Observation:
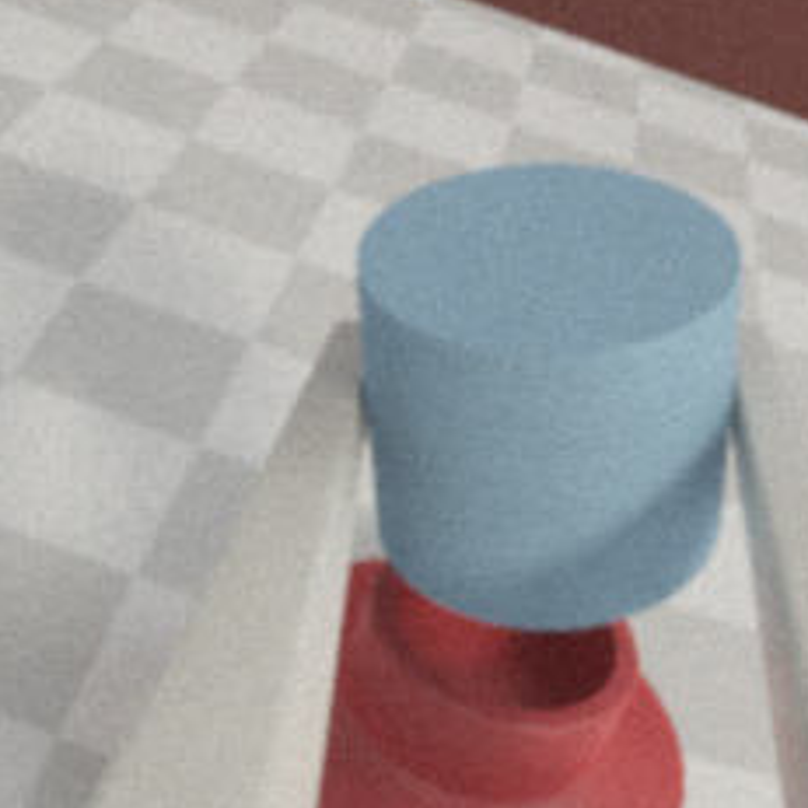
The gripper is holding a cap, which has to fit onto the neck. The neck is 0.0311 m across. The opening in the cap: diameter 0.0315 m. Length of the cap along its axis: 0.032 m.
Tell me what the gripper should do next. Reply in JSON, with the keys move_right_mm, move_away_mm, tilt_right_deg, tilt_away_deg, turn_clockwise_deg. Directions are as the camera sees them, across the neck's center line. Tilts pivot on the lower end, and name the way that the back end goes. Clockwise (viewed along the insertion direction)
{"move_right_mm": 0.9, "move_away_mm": -1.0, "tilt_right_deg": 18, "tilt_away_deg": 6, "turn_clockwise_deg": 0}
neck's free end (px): [508, 623]
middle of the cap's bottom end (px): [549, 512]
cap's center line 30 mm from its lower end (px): [549, 262]
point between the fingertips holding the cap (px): [549, 333]
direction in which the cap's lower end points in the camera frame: [0.00, 0.88, 0.47]
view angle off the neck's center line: 49°
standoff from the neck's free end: 15.3 mm
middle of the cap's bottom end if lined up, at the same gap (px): [554, 521]
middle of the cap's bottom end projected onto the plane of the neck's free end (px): [503, 615]
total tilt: 19°
